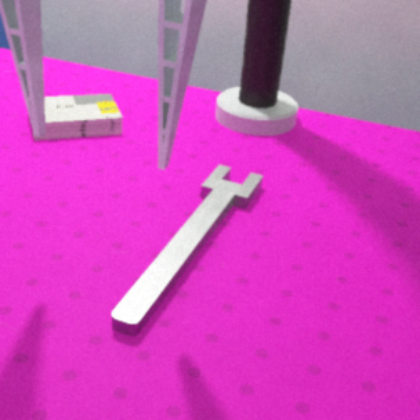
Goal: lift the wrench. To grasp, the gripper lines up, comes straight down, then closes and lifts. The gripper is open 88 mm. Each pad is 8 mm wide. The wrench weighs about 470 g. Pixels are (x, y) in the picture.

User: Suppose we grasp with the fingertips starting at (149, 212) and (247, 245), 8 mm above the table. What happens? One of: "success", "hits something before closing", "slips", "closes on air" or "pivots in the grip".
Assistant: success
